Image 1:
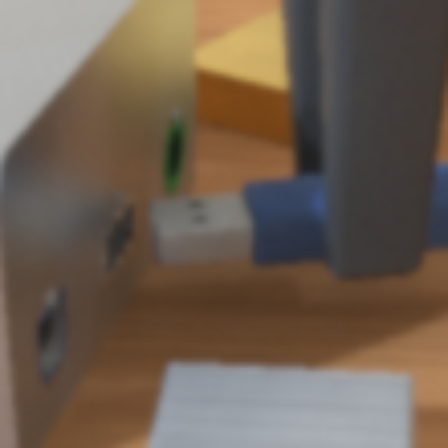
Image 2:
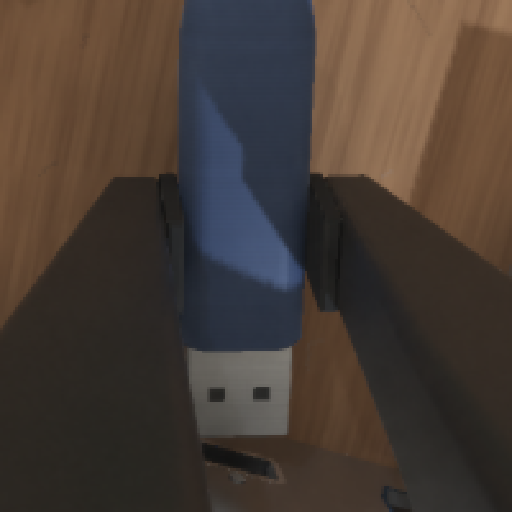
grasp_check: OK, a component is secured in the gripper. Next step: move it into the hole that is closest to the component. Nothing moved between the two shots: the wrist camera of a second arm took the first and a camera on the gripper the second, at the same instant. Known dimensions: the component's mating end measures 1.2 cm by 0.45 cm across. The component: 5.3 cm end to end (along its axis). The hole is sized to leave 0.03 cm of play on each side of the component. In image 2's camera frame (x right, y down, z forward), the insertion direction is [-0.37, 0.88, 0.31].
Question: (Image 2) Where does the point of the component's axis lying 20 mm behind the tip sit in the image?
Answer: (240, 272)
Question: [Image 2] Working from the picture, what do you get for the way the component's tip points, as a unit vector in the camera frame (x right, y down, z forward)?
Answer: [-0.02, 0.91, 0.42]
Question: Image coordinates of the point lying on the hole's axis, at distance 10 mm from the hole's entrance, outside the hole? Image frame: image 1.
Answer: (195, 245)
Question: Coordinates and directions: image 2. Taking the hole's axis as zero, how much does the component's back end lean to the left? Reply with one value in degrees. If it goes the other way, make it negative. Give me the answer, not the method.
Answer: +19
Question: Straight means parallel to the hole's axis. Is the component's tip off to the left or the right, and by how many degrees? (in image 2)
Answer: The right, 19°
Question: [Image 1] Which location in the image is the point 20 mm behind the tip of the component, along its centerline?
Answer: (311, 218)
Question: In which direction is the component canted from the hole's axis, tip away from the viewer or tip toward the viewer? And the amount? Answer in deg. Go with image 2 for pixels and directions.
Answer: away, 9°
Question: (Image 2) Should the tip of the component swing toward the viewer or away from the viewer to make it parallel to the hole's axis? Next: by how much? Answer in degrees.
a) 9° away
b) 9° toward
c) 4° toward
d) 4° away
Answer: b
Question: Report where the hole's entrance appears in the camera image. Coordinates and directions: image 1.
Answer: (119, 237)
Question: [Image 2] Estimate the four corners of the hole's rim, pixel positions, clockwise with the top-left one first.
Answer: (176, 435), (270, 461), (279, 481), (182, 455)
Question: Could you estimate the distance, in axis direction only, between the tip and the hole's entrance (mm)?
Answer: 4.3 mm
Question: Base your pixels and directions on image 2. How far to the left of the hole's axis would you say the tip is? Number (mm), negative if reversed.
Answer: +0.5
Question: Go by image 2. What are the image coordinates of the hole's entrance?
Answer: (227, 458)
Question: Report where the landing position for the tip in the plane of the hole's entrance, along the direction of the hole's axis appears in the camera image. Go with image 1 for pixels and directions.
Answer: (121, 230)
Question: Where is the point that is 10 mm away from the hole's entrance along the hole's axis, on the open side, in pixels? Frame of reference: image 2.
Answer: (259, 386)
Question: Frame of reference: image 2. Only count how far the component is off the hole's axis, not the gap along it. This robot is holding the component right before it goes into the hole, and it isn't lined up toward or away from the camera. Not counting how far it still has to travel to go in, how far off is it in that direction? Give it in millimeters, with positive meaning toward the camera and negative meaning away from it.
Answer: +0.8 mm
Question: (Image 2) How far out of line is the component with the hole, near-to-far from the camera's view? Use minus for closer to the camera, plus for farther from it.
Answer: -0.8 mm
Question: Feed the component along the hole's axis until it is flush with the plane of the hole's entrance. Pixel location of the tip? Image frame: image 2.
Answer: (222, 458)
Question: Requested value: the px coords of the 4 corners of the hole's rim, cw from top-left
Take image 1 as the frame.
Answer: (133, 197), (134, 233), (105, 278), (103, 241)
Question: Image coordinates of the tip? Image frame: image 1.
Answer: (153, 233)
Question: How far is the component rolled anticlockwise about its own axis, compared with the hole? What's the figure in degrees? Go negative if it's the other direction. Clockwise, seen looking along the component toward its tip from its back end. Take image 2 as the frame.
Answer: -5
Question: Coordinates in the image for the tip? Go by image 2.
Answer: (236, 428)
